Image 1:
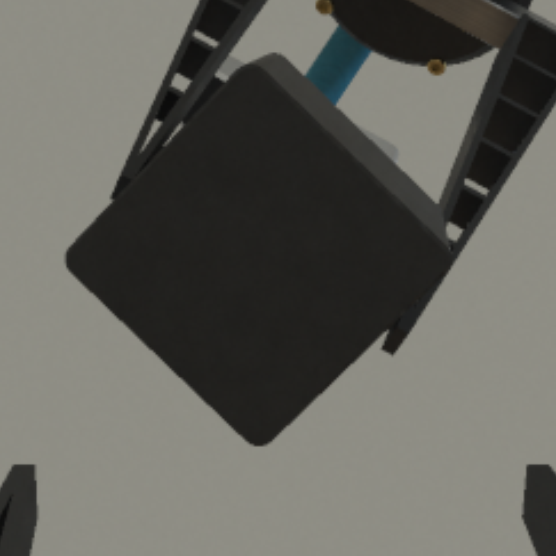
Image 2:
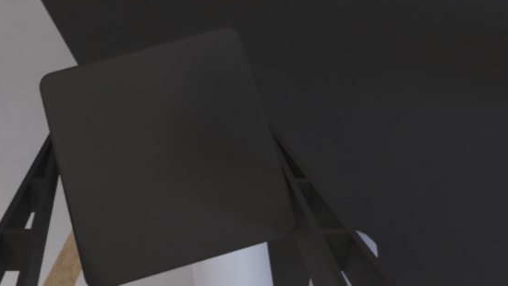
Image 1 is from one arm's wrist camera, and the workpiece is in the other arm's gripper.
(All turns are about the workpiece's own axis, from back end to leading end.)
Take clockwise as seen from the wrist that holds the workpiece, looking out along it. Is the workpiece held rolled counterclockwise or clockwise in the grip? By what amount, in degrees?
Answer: counterclockwise, 15°
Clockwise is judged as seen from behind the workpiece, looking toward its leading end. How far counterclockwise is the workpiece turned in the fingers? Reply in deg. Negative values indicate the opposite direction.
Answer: 15
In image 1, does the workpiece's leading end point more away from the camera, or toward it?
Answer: toward
